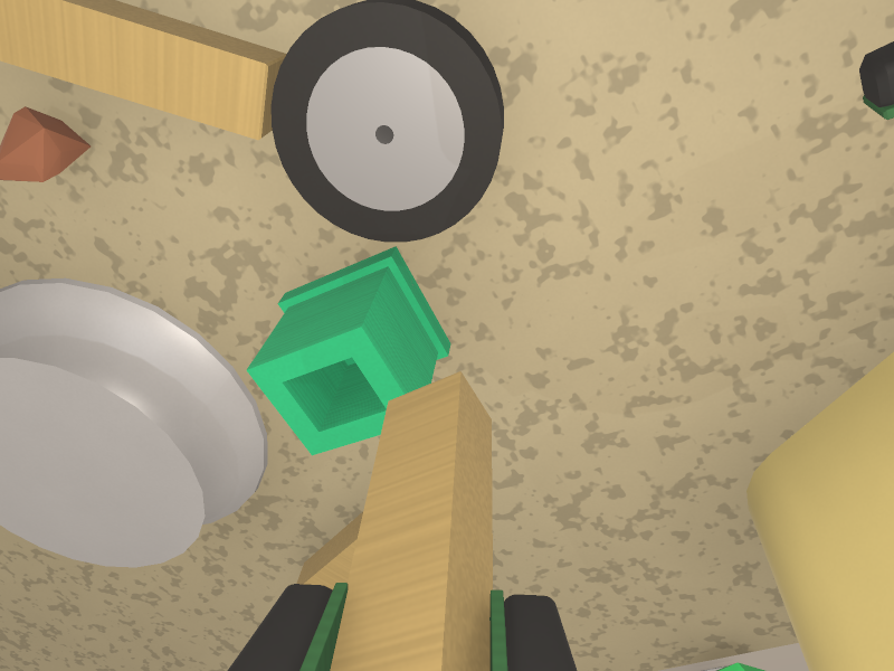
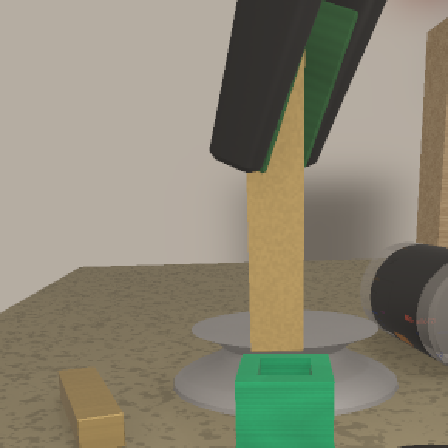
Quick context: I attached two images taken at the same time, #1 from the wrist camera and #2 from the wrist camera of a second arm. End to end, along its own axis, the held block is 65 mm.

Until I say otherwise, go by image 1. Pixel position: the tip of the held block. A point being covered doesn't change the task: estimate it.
(440, 408)
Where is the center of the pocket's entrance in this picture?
(334, 396)
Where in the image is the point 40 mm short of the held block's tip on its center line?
(420, 597)
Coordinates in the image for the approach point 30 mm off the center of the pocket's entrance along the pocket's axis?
(289, 500)
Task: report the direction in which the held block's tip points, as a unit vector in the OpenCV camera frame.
[0.07, -0.52, 0.85]
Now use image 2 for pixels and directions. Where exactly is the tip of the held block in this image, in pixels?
(276, 342)
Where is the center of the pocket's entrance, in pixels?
(284, 366)
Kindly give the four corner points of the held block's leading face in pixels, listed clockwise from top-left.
(253, 334), (298, 333), (301, 351), (252, 352)
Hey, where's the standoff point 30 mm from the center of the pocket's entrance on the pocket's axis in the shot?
(284, 263)
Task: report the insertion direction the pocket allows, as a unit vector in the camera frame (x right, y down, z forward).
[0.02, 0.96, 0.27]
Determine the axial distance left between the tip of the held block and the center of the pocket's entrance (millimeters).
14 mm
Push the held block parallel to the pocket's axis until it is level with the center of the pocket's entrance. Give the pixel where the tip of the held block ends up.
(276, 396)
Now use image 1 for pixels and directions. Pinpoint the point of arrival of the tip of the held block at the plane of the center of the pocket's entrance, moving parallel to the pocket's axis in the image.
(448, 366)
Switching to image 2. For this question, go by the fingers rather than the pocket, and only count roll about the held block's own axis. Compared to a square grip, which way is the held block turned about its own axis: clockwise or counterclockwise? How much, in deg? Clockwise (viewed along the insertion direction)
counterclockwise, 28°
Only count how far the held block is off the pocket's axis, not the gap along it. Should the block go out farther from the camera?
Yes
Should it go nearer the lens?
No
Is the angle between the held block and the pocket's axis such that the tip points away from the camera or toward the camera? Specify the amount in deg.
away, 4°
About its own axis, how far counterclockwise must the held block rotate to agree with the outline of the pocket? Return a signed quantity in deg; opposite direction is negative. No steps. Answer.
-3
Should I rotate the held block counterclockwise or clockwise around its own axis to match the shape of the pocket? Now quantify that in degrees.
clockwise, 3°
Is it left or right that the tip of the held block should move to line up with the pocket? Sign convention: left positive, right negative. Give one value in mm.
-2
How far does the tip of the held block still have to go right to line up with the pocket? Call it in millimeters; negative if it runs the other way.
+2
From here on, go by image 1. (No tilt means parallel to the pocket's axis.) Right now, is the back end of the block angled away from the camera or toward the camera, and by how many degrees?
Toward the camera, 2 degrees
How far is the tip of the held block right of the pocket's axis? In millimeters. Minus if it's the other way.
+21
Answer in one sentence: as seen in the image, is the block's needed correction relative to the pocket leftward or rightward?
Its needed correction is leftward.
